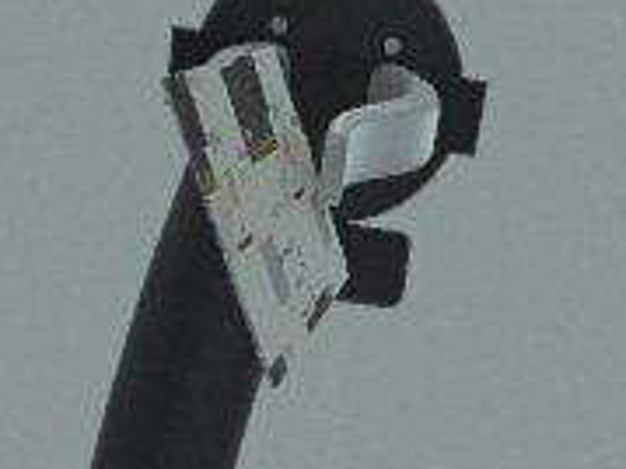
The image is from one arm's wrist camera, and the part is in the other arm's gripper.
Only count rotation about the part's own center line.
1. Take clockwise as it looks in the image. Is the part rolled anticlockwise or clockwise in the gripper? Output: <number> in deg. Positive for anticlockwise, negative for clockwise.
26

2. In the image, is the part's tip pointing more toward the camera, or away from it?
Toward

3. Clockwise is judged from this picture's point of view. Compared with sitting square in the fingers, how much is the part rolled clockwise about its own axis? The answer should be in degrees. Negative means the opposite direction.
-26

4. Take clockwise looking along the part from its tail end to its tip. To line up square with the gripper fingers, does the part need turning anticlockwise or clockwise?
Anticlockwise

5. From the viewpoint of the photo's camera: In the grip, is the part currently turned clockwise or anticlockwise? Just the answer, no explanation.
Anticlockwise
